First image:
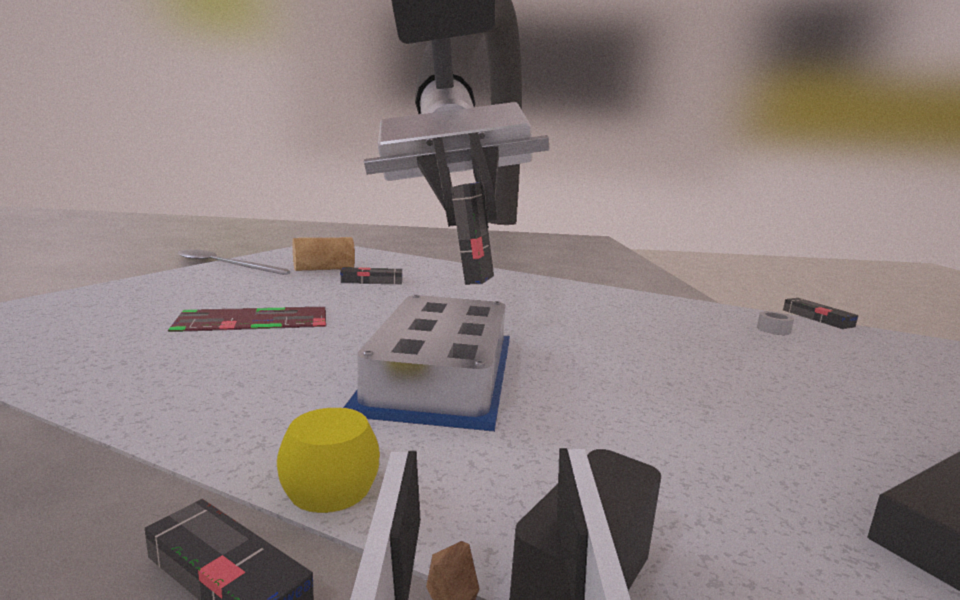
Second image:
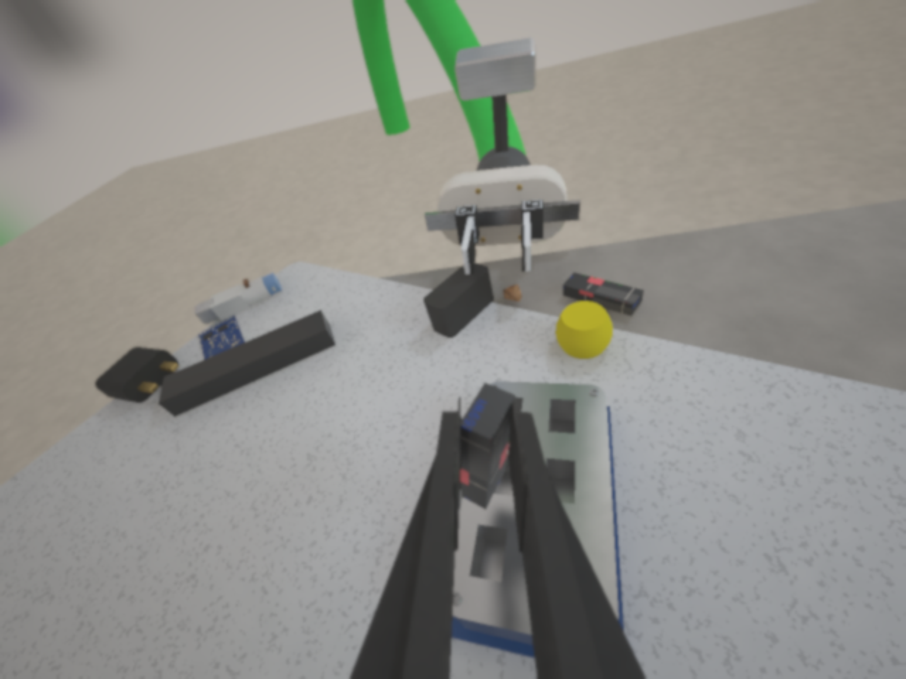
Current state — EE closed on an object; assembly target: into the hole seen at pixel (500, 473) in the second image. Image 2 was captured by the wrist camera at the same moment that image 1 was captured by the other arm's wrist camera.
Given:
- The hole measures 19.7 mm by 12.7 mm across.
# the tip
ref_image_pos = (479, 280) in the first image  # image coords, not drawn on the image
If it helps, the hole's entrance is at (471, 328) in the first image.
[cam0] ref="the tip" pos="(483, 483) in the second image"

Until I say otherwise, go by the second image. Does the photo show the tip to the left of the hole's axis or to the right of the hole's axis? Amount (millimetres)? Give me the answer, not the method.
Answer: 8.1 mm left

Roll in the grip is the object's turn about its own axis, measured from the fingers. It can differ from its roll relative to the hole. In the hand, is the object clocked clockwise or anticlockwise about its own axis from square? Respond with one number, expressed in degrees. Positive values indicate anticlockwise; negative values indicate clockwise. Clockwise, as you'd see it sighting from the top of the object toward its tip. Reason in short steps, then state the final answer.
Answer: Across its tip, its midline runs from (471, 477) to (495, 489)
Square in the fingers, that would run from (470, 483) to (496, 483)
So it's rolled about 27° clockwise
Answer: -27

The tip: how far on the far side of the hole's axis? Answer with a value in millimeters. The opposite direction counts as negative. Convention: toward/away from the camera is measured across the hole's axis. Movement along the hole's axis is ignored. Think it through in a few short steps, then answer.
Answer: The second image: tip at (483, 483), hole at (500, 473)
The first image: tip at (479, 280), hole at (471, 328)
Let g be the gap along the axis, d the offset away from the second image's camera, and s the offset to the right in the second image
s ≈ -8.1 mm
In the second image it looks -2.1 mm out along the axis: 0.46 g + 0.89 d + 0.04 s = -2.1
In the first image it looks 26.9 mm out along the axis: 0.95 g - 0.31 d - 0.11 s = 26.9
Solving: g = 22.9 mm, d = -13.8 mm
Answer: -13.8

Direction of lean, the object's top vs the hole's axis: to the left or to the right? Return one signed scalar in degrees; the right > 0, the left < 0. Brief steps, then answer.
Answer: Tip at (483, 483)
50 mm back along its center line: (487, 414)
If it were straight, that would be at (457, 410)
The difference has a component of 27.7 px to the right
At about 3.29 px/mm, that's 27.7 / 3.29 = 8.4 mm
Its top leans asin(8.4 / 50) = 10° that way, so its tip points to the left
Answer: 10

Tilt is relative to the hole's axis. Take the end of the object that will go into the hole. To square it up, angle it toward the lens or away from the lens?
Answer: Toward the lens

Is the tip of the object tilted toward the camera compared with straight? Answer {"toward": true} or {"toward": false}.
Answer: {"toward": false}

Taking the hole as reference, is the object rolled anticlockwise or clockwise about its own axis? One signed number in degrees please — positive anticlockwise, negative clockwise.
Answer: -17

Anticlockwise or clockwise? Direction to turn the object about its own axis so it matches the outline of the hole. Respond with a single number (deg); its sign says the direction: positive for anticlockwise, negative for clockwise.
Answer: 17
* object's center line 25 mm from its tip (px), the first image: (473, 235)
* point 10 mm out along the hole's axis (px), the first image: (472, 311)
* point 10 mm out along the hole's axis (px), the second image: (497, 462)
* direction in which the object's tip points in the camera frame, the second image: [0.03, 0.69, 0.73]
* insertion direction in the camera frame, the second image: [0.22, 0.70, 0.68]
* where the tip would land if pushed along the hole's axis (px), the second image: (492, 507)
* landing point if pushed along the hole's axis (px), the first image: (477, 320)

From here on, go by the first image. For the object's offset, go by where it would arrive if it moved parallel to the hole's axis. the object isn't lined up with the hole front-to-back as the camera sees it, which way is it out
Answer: back, away from the camera

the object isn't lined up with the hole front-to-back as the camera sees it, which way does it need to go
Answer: forward, toward the camera
